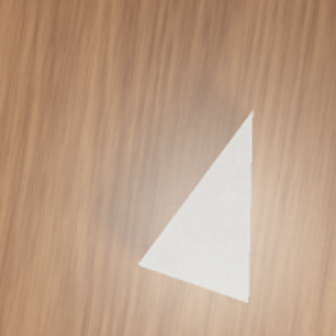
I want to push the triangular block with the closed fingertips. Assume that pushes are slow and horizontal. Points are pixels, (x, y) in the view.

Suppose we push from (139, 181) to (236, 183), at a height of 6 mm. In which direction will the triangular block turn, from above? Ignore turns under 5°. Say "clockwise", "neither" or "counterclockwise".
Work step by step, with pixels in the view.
In the view, it goes mostly right.
The center of mass is at (212, 226).
The push's line passes above the center of mass.
Pushing right, above the center of mass, turns it clockwise.
Answer: clockwise
